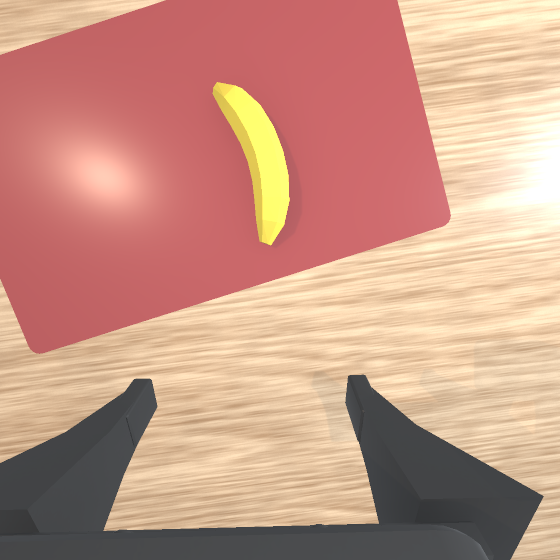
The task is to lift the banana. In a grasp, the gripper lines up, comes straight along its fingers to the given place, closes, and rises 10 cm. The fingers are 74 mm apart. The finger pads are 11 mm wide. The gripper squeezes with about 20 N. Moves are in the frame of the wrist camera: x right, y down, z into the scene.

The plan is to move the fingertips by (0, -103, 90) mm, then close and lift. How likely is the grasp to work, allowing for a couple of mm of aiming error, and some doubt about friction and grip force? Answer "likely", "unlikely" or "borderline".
likely

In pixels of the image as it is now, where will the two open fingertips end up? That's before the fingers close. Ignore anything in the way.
(214, 199) and (315, 198)

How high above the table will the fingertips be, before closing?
9 mm
